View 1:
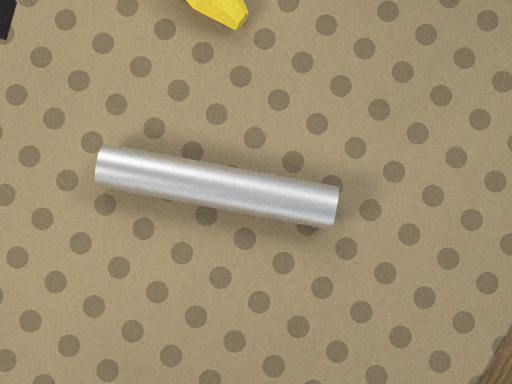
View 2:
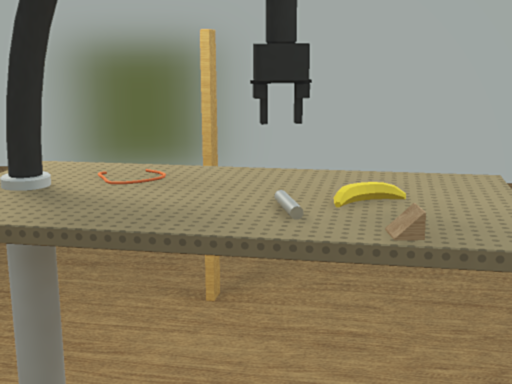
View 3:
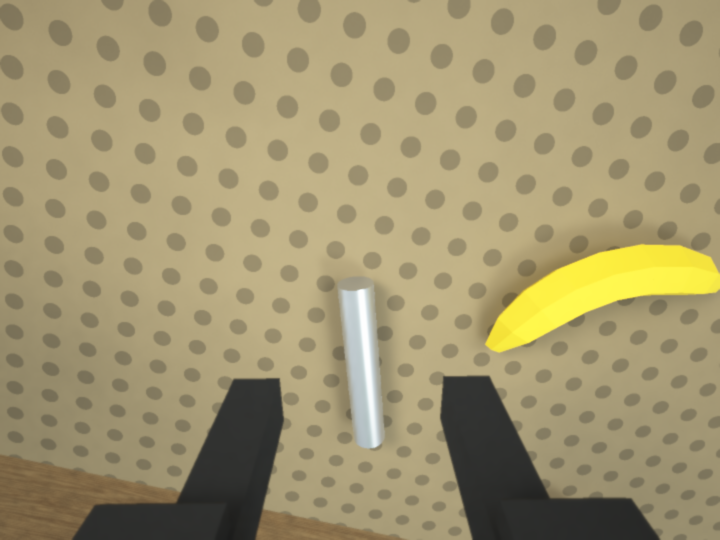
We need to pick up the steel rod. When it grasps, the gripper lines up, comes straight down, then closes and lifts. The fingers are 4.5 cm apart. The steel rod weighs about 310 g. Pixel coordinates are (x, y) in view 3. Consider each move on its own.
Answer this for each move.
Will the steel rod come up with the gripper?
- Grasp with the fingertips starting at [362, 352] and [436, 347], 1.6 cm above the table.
No
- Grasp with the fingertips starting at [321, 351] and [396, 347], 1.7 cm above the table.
No
